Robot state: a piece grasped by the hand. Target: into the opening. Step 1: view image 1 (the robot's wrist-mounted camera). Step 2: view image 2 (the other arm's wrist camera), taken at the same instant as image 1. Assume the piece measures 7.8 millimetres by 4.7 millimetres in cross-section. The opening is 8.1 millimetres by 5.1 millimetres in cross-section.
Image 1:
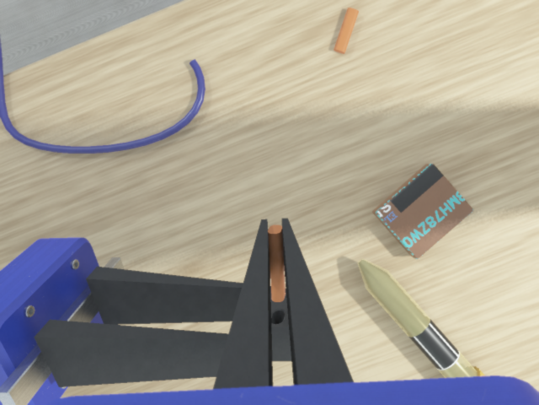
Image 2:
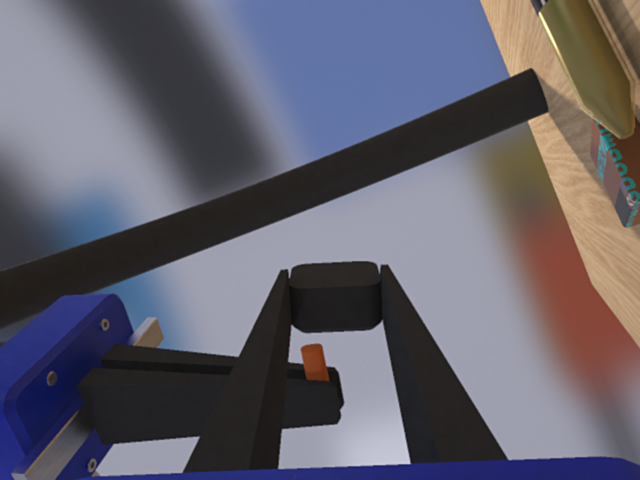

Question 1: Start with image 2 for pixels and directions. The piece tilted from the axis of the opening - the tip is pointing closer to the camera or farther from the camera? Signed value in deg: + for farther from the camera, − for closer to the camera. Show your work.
Tip at x=311, y=348
10 mm back along its center line: x=316, y=371
If it were straight, that would be at x=313, y=373
The difference has a component of 1.9 px farther from the camera
At about 1.5 px/mm, that's 1.9 / 1.5 = 1.3 mm
Its tail end leans asin(1.3 / 10) = 7° that way, so its tip points closer to the camera
Answer: -7
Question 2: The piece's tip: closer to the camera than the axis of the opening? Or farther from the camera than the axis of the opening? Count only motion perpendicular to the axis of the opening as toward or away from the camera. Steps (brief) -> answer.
Image 2: tip at x=311, y=348, opening at x=318, y=318
Image 1: tip at x=278, y=296, opening at x=277, y=316
Let g be the gap along the axis, d the offset away from image 2's camera, and s the offset to the right in image 2
s ≈ -3.1 mm
In image 2 it looks 9.9 mm out along the axis: 0.91 g - 0.42 d = 9.9
In image 1 it looks 2.1 mm across the axis (right is positive): 0.93 d + 0.37 s = 2.1
Solving: g = 12.5 mm, d = 3.5 mm
Answer: farther
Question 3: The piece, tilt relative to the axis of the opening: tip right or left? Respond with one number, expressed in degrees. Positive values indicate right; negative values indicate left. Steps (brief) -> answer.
Tip at x=311, y=348
10 mm back along its center line: x=316, y=371
If it were straight, that would be at x=313, y=373
The difference has a component of 3.2 px right
At about 2.84 px/mm, that's 3.2 / 2.84 = 1.1 mm
Its tail end leans asin(1.1 / 10) = 6° that way, so its tip points left
Answer: -6
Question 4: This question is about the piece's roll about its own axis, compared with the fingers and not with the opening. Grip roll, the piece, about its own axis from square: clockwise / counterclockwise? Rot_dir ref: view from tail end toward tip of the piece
clockwise
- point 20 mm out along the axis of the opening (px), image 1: x=267, y=275
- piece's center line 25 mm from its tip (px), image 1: x=275, y=236
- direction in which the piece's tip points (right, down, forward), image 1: [0.05, 0.93, 0.36]
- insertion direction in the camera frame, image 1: [0.20, 0.88, 0.43]
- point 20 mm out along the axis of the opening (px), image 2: x=322, y=371
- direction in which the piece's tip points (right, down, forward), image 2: [-0.16, -0.90, -0.40]
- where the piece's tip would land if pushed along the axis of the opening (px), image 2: x=309, y=314
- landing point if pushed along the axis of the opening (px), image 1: x=284, y=321
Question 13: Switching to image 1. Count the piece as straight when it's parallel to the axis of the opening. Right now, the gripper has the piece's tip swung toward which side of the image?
Left
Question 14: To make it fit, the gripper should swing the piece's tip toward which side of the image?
Right
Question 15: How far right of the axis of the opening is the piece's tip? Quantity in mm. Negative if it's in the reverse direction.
2.2
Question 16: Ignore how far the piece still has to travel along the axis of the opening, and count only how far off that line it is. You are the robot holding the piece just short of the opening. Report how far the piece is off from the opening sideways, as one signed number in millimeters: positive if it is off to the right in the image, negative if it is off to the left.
+2.2 mm
